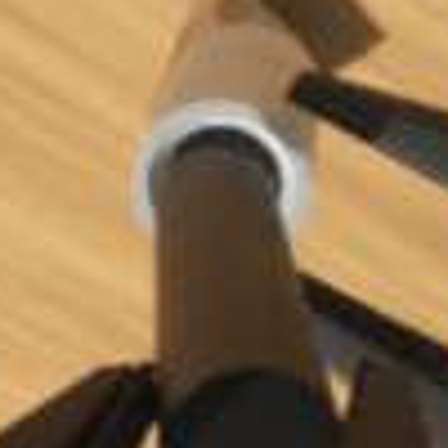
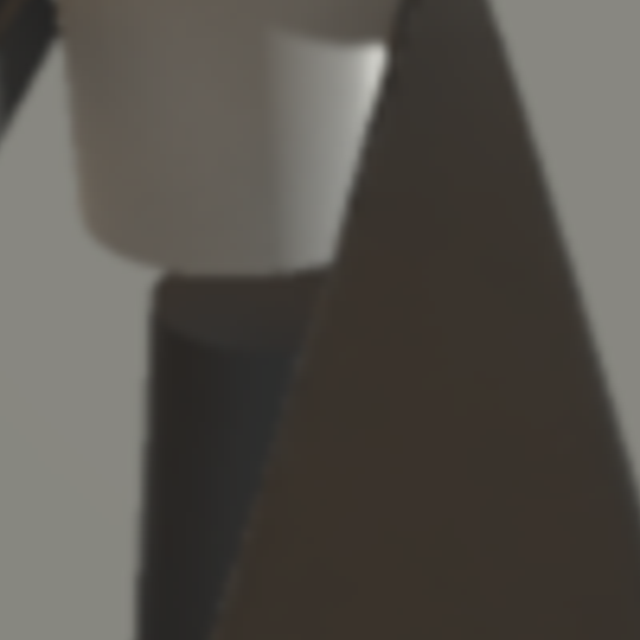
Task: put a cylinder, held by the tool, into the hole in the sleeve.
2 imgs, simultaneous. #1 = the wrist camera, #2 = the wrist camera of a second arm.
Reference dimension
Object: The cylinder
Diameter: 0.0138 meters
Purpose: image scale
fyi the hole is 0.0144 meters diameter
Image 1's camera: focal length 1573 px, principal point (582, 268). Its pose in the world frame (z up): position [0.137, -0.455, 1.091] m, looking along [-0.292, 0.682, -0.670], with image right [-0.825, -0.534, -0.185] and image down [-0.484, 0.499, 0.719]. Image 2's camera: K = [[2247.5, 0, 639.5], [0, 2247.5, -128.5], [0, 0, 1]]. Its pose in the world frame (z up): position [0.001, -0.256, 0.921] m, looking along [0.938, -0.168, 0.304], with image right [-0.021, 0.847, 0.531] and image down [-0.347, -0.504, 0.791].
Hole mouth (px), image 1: (221, 186)
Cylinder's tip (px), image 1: (215, 205)
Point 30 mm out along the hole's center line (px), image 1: (196, 273)
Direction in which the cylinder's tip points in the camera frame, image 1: [-0.25, -0.30, 0.92]
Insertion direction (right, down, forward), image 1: [-0.12, -0.35, 0.93]
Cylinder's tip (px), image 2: (263, 298)
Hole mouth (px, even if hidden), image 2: (256, 186)
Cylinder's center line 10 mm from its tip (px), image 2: (254, 443)
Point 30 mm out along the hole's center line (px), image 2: (285, 597)
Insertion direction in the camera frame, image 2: [0.00, -0.94, -0.35]
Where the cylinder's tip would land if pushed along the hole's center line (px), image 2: (256, 186)
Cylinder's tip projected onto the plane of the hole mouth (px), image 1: (221, 185)
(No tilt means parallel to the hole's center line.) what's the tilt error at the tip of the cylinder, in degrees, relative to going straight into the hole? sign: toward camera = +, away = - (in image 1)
-5°
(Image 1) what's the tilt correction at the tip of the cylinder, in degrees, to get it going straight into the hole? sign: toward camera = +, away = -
+5°
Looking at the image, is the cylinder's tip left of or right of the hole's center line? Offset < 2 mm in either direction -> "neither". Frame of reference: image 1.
neither
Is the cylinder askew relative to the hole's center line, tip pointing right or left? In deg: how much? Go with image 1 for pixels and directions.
6° left
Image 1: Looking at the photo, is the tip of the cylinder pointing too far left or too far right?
It's pointing too far left.
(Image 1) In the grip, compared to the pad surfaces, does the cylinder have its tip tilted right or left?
Left
